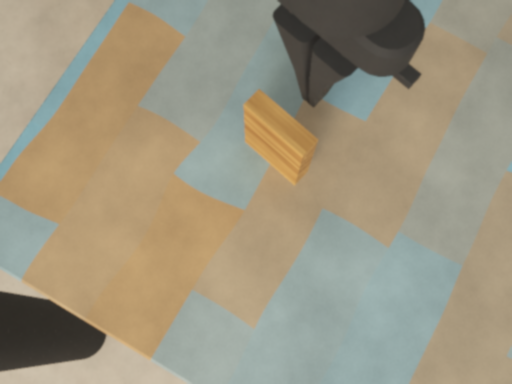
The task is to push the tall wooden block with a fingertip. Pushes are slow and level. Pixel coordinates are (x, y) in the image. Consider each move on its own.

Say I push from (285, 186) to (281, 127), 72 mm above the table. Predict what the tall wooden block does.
It starts to tip over.

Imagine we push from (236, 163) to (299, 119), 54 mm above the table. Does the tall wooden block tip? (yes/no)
yes
